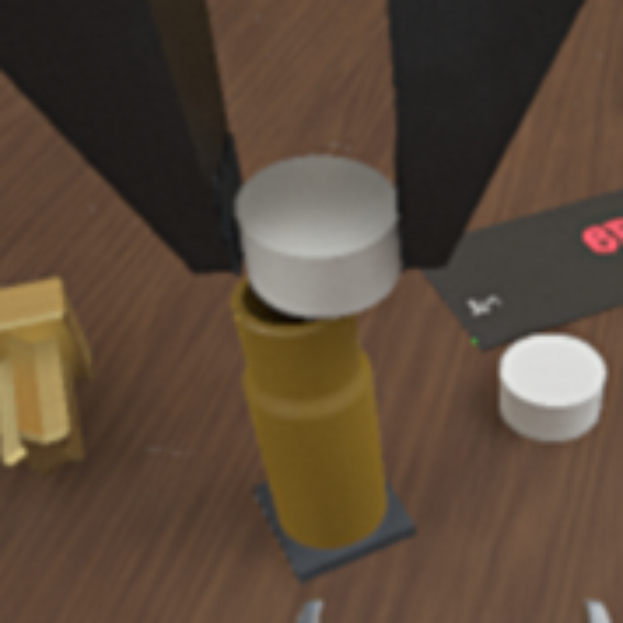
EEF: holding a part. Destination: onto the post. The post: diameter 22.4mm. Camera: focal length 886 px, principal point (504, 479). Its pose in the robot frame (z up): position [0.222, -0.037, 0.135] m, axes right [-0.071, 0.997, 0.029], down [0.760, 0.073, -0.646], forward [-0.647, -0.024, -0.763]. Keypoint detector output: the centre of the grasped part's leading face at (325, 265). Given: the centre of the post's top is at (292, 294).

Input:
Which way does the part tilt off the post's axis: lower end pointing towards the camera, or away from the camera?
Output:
Away
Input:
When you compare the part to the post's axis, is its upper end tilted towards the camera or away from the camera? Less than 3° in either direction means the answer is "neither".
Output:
Towards
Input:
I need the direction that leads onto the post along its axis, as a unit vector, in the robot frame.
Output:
[0.00, 0.00, -1.00]
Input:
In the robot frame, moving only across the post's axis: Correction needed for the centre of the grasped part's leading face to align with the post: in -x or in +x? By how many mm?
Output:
+x, 1.3 mm
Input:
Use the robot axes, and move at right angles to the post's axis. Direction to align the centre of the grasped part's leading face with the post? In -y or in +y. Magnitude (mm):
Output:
-y, 6.6 mm
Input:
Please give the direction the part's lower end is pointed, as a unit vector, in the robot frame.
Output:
[-0.08, -0.05, -1.00]
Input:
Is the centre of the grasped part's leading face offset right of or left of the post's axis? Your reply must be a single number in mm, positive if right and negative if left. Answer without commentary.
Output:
6.7
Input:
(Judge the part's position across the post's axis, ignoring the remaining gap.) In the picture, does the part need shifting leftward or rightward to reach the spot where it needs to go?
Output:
It needs shifting leftward.
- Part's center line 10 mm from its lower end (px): (320, 220)
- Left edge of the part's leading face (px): (248, 273)
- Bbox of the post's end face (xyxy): [233, 259, 350, 331]
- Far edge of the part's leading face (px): (316, 218)
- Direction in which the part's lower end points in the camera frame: [-0.08, 0.58, 0.81]
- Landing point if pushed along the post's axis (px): (329, 292)
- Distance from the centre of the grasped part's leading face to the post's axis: 6.7 mm
